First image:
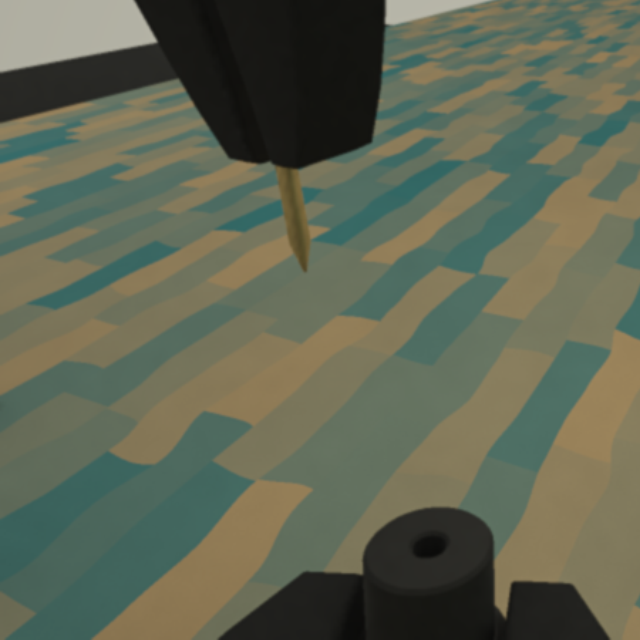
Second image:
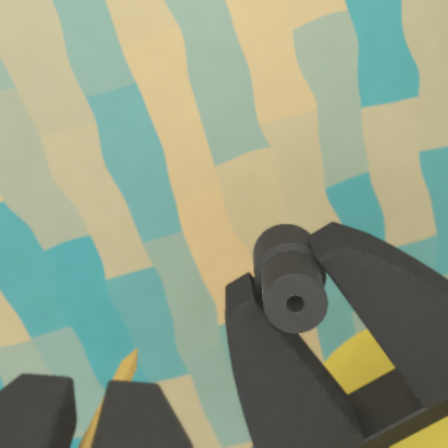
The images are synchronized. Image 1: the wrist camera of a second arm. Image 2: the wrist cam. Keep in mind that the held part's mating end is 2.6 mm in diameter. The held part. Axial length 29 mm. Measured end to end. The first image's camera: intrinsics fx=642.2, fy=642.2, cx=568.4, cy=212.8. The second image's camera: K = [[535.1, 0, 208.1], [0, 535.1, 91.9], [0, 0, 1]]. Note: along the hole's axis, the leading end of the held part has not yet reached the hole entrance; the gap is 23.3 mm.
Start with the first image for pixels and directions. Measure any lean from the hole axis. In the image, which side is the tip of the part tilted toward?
Right

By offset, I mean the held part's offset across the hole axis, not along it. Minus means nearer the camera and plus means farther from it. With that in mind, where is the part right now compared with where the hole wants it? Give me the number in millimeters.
+26 mm

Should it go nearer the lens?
Yes

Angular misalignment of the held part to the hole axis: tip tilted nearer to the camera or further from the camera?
Nearer

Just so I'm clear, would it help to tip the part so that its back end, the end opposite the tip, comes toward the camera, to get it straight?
Yes

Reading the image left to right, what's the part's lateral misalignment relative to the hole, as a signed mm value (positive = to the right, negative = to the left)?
-12 mm

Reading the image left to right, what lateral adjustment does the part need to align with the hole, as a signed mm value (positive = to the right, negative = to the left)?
+12 mm

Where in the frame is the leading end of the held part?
[305, 272]

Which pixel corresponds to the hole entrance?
[429, 544]

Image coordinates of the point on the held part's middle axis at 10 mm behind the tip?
[291, 195]

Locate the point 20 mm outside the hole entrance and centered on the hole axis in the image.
[423, 361]

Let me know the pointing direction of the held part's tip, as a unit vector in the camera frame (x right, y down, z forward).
[0.13, 0.98, 0.12]

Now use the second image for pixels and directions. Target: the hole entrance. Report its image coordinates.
[295, 304]

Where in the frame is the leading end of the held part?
[136, 349]

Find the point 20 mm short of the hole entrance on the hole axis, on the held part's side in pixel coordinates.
[308, 369]

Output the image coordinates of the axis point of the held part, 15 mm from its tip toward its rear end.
[101, 420]

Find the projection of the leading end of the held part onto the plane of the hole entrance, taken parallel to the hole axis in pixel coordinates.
[157, 279]

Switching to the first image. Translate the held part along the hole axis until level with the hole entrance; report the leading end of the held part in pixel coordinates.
[316, 438]

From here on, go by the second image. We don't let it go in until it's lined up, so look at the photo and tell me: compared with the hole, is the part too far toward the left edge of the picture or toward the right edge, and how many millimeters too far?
Toward the left edge, 29 mm

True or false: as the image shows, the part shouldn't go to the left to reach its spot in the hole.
True
